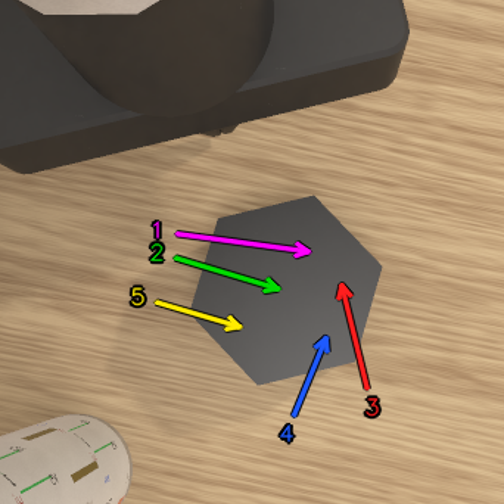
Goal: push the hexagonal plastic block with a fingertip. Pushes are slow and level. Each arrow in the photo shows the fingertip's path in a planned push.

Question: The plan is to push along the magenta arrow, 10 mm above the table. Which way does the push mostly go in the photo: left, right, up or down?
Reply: right

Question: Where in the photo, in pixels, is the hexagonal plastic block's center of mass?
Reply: (287, 292)

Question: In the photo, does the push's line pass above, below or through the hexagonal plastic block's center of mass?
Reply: Above it

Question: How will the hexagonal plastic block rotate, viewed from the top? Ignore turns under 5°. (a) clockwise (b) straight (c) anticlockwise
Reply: a
